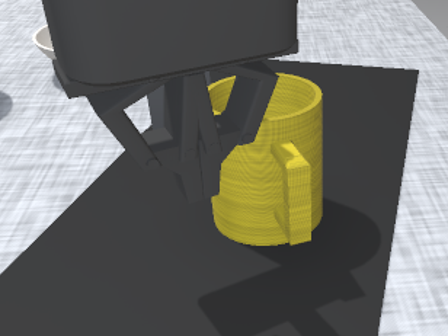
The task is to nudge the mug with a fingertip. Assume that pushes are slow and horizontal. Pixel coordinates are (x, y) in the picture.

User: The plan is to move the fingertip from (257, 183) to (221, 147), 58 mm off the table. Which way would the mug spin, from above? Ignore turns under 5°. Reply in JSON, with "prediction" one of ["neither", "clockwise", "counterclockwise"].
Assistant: {"prediction": "clockwise"}
